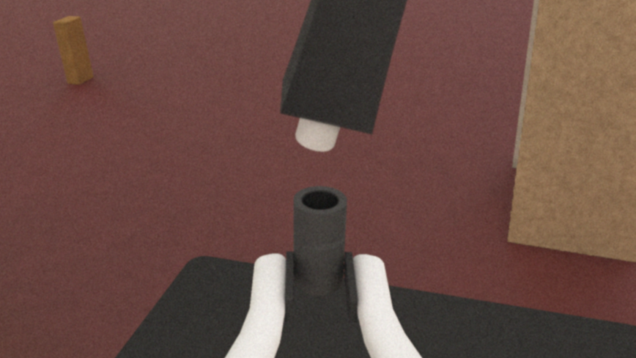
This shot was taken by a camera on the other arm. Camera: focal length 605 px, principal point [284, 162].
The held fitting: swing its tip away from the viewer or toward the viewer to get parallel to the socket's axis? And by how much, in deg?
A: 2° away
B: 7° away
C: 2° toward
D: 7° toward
C
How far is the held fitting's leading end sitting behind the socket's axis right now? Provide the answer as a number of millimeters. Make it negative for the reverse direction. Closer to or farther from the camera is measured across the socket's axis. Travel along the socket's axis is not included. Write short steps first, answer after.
Tip at [314, 141], socket at [320, 199]
Gap along the axis ≈ 25.9 mm
Pushed straight in, it lands at [312, 254]
Its miss has a component of 54.4 px toward the viewer
Scale that way ≈ 2.55 px/mm
Offset = 54.4 / 2.55 = 21.3 mm
Final answer: -21.3
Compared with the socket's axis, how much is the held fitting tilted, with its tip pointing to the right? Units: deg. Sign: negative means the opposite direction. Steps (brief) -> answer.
Tip at [314, 141]
20 mm back along its center line: [345, 40]
If it were straight, that would be at [316, 35]
The difference has a component of 28.8 px to the right
At about 5.91 px/mm, that's 28.8 / 5.91 = 4.9 mm
Its rear end leans asin(4.9 / 20) = 14° that way, so its tip points to the left
Final answer: -14
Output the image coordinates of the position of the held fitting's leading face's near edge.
[313, 150]
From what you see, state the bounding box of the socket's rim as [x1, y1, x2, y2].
[302, 190, 338, 209]
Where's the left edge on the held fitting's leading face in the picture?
[295, 136]
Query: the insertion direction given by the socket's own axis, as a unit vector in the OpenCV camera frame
[0.01, 0.88, 0.47]
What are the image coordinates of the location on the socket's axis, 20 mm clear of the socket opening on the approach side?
[321, 122]
